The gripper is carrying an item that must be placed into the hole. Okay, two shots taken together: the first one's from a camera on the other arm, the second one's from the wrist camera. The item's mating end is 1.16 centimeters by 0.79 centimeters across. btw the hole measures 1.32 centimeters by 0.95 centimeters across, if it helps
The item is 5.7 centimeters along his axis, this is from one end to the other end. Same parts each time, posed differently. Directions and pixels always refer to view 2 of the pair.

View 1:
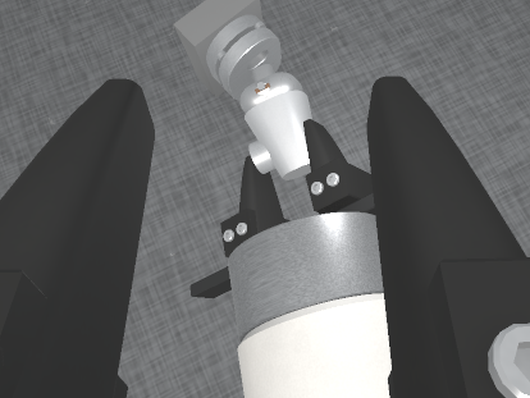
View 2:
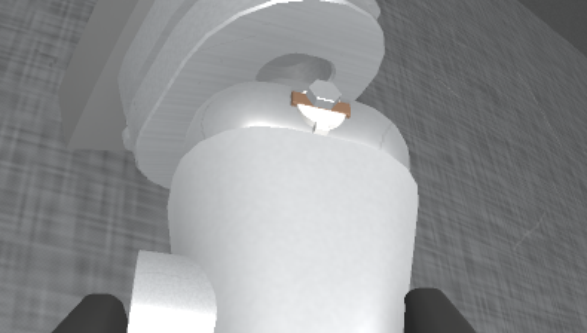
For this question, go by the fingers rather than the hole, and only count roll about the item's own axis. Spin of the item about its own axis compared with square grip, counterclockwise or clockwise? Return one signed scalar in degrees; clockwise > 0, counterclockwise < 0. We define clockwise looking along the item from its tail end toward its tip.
17
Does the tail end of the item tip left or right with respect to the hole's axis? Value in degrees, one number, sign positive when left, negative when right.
14
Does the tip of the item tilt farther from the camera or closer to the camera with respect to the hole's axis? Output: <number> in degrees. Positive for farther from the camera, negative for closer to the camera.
16
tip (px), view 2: (291, 99)
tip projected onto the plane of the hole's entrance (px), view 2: (283, 77)

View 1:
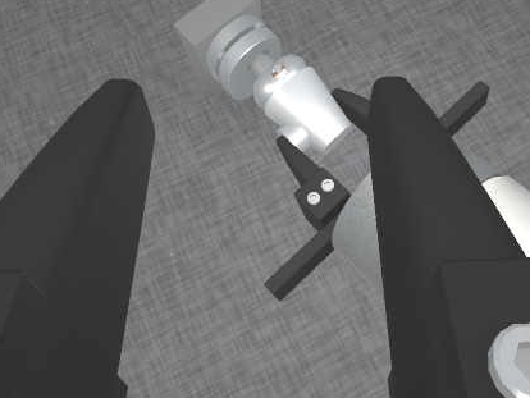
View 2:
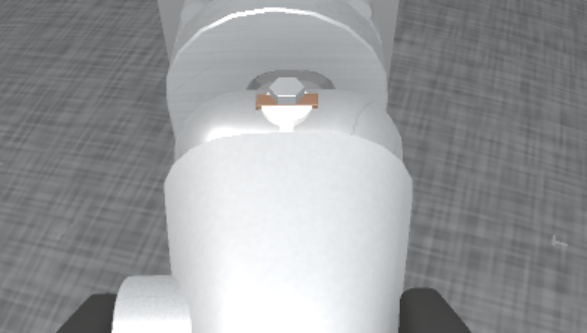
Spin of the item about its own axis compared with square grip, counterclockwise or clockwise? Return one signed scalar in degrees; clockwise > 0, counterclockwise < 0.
0
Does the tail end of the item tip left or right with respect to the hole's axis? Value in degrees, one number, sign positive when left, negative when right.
0
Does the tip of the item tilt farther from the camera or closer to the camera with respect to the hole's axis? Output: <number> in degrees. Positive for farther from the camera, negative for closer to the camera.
0
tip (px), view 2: (289, 99)
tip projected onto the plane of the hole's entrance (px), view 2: (290, 94)

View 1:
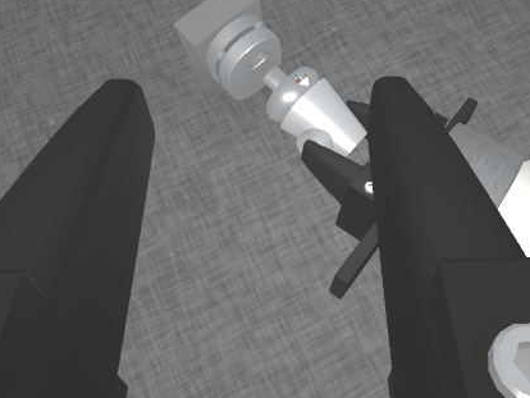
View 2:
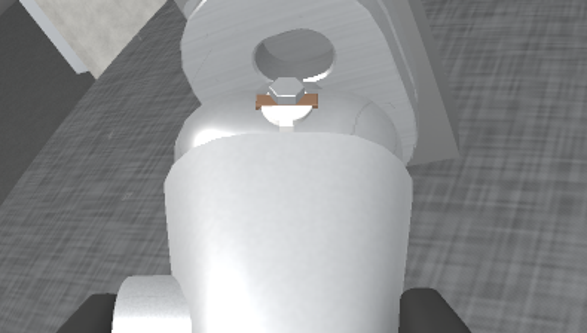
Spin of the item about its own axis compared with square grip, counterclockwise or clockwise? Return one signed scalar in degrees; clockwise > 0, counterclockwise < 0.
0
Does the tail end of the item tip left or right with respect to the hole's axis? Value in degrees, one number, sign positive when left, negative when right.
-8
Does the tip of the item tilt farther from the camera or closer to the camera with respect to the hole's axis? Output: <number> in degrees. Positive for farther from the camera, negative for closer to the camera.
-2
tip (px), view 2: (289, 99)
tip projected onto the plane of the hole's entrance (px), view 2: (297, 68)

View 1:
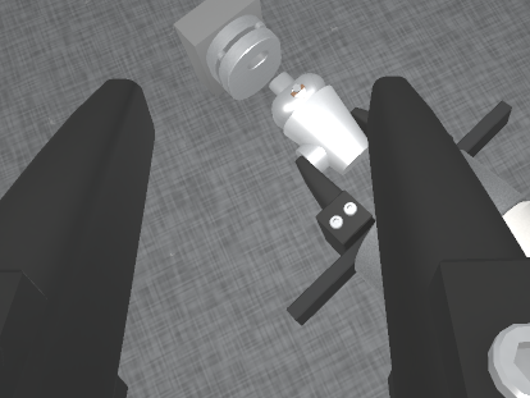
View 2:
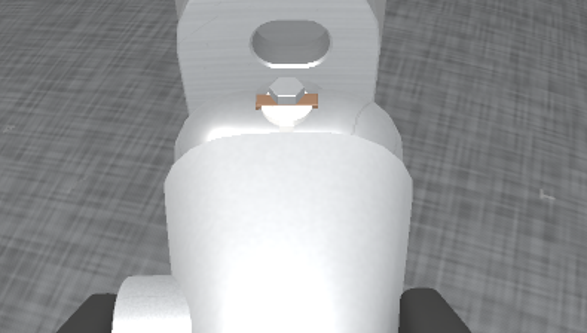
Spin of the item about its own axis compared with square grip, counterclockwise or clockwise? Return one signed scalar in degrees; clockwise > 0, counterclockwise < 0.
0
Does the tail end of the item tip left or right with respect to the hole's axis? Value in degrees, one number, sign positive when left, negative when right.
0
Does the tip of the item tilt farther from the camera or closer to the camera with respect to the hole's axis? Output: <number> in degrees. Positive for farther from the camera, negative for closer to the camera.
0
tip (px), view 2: (289, 99)
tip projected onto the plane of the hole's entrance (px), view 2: (290, 44)

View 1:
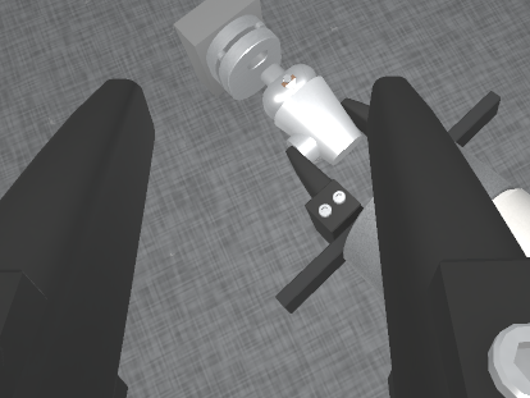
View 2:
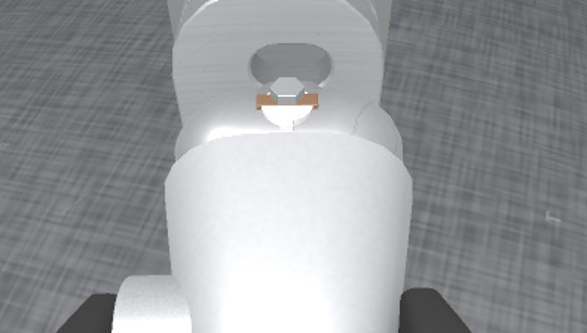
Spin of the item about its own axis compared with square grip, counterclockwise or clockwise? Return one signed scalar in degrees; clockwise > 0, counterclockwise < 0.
0
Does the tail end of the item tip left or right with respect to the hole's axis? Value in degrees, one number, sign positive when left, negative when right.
0
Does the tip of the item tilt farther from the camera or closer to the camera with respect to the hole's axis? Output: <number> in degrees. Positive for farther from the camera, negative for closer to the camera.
0
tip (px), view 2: (290, 99)
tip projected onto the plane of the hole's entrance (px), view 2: (290, 67)

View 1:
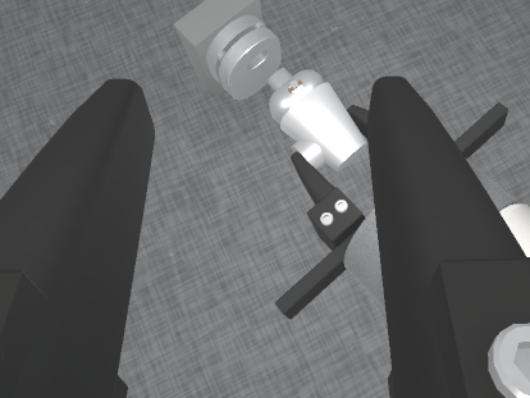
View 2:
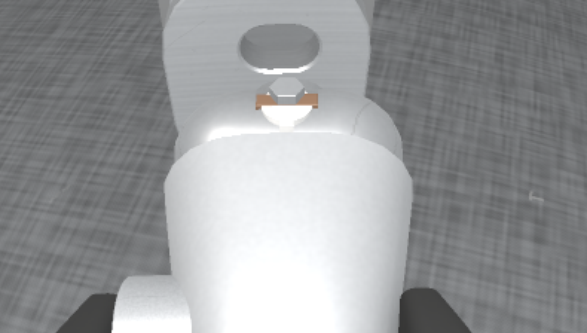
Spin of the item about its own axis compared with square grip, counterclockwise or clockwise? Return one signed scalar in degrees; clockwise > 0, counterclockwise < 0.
0
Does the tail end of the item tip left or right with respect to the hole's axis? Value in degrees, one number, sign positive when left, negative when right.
2
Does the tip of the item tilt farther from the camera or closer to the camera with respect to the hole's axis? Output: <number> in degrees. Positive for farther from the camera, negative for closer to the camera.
0
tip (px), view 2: (289, 99)
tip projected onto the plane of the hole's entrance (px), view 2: (288, 53)
